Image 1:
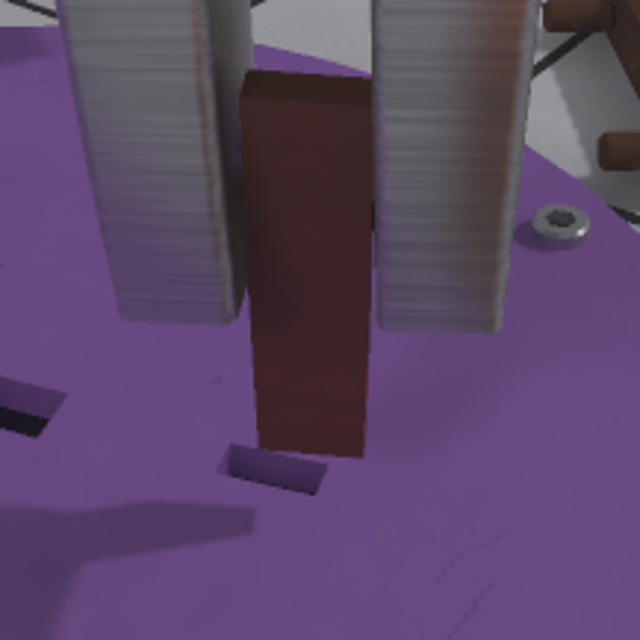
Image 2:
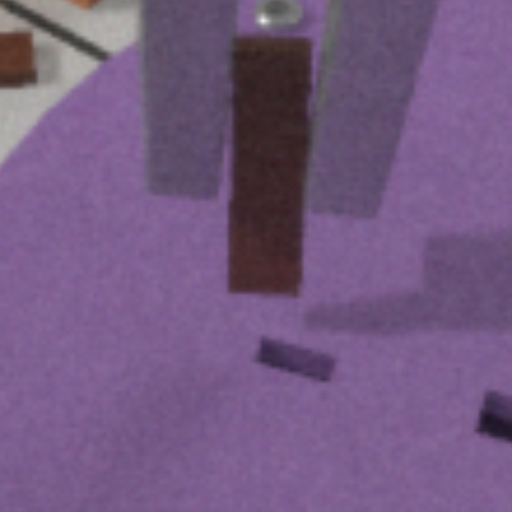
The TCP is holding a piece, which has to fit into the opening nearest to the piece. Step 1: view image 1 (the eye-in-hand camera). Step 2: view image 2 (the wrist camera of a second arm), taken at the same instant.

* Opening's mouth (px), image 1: [271, 468]
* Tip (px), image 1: [313, 439]
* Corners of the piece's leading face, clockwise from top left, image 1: [263, 420], [366, 429], [363, 458], [258, 449]
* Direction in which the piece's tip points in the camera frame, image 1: [-0.08, 0.80, 0.60]
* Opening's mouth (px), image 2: [295, 359]
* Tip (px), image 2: [264, 285]
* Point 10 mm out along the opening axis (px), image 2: [303, 295]
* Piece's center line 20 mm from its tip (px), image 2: [270, 129]
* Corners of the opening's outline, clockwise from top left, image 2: [262, 336], [339, 357], [330, 383], [252, 361]
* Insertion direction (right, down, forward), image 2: [0.01, 0.73, 0.68]
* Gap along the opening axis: 6.8 mm
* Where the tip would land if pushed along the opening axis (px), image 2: [260, 329]
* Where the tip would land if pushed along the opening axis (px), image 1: [317, 505]

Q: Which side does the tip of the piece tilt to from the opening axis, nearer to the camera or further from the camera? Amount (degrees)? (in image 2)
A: 7° nearer

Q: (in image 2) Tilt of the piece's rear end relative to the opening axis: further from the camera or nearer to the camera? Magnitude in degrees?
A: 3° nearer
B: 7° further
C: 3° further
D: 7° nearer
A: B

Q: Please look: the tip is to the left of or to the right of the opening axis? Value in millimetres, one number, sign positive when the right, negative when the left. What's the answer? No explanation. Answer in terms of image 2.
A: -3.9

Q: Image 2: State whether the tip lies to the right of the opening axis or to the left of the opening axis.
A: Left

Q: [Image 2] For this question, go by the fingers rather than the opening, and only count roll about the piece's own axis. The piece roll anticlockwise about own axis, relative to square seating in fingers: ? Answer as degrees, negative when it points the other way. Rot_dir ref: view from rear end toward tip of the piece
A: 0

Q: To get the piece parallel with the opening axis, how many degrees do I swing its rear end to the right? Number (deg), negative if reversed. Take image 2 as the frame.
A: 3

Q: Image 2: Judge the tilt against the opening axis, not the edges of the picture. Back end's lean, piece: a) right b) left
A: b

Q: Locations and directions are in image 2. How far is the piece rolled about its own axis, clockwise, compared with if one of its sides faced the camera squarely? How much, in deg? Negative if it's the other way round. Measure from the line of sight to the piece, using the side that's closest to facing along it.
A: 2

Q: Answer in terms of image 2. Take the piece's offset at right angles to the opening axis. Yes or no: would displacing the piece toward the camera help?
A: Yes

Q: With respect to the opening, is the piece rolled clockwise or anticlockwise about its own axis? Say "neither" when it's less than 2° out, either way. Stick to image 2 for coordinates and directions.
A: Anticlockwise

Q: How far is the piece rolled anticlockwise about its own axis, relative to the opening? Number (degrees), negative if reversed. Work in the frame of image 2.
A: 12

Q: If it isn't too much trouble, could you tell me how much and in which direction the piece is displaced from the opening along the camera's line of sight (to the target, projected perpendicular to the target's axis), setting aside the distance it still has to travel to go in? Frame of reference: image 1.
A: 4.1 mm toward the camera

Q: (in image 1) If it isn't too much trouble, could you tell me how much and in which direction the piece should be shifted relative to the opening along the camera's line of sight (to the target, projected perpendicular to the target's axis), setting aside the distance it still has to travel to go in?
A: 4.1 mm away from the camera
